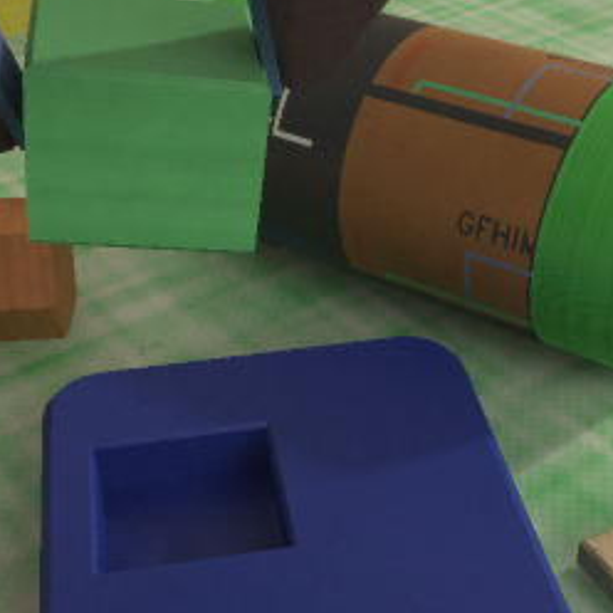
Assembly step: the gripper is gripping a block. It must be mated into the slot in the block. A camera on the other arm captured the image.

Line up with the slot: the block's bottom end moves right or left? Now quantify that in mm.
Right, 0.5 mm
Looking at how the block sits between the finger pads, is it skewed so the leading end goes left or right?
Left
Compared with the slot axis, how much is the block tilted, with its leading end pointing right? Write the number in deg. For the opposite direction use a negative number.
-10
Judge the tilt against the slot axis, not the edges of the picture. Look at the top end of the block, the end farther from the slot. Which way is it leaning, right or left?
Right
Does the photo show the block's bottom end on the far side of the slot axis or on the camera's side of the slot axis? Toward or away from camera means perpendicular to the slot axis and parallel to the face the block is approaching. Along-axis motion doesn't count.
Far side
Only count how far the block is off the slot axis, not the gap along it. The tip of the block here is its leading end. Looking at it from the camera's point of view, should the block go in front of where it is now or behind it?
front
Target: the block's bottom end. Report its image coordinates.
(140, 199)
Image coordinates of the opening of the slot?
(187, 491)
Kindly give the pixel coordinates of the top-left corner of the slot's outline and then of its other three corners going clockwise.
(93, 445), (265, 423), (290, 543), (97, 570)
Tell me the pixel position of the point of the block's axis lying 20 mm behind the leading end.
(146, 37)
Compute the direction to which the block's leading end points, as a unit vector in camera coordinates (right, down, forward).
[-0.15, 0.76, 0.63]
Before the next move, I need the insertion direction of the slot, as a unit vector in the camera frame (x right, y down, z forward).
[0.01, 0.74, 0.67]
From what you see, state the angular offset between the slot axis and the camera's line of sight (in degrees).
48°
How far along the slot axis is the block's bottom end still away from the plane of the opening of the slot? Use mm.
46.5 mm
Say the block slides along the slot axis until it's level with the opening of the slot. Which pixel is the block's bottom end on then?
(181, 478)
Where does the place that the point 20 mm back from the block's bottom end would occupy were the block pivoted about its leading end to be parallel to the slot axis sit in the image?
(116, 38)
